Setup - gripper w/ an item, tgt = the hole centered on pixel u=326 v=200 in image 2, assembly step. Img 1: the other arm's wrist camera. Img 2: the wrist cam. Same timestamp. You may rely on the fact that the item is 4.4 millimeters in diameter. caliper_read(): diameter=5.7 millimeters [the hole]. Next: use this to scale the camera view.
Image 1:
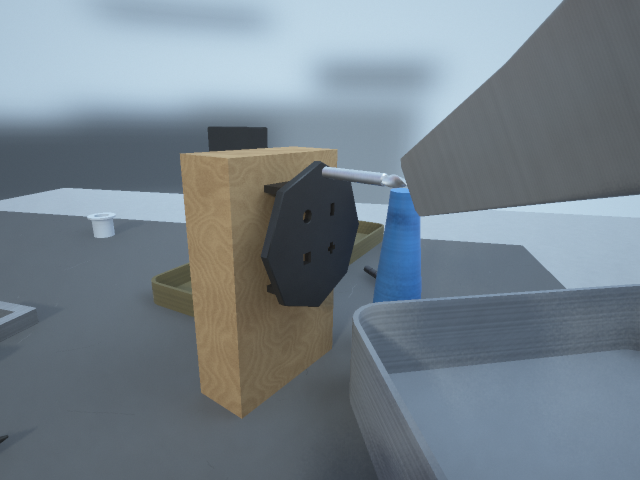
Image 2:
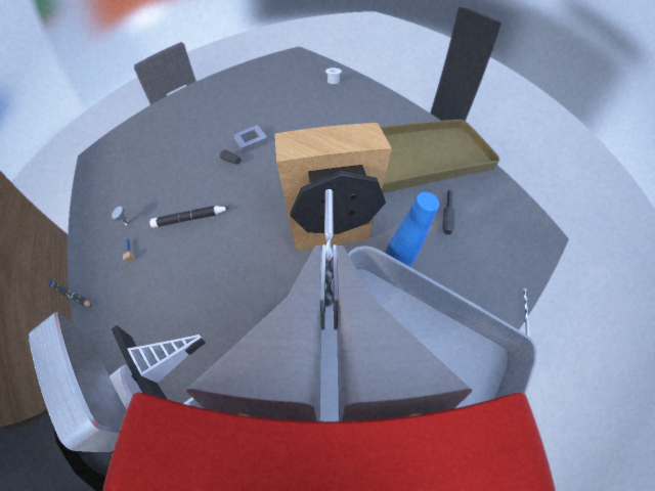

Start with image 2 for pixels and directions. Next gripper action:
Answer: Swing the item's tail end 10° right and 2° to the far side, pivoting on its leading end. Move the item 2.9 mm left and 18.6 mm to the far side. Then push it straight in.
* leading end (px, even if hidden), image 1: [325, 172]
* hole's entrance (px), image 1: [307, 216]
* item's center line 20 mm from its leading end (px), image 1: [364, 177]
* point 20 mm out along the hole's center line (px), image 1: [348, 224]
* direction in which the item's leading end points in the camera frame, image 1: [-0.68, -0.21, 0.70]
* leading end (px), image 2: [328, 191]
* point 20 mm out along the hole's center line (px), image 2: [332, 226]
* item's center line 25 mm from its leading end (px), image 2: [328, 229]
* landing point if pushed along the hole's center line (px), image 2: [326, 180]
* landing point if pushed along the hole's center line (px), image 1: [308, 170]
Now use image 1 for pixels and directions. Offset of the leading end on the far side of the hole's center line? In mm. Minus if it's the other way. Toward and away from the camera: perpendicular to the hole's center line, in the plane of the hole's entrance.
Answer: -3.9
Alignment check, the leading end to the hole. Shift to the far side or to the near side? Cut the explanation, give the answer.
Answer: far side
